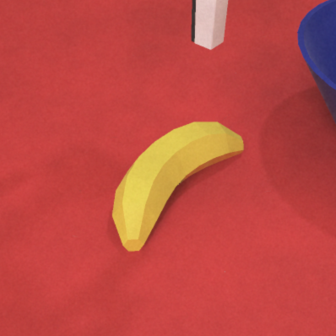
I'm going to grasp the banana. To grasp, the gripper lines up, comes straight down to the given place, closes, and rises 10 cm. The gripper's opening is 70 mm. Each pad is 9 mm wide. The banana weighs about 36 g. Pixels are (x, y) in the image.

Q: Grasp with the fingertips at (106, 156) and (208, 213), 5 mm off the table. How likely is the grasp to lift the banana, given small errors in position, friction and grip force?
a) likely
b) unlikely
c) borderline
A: a
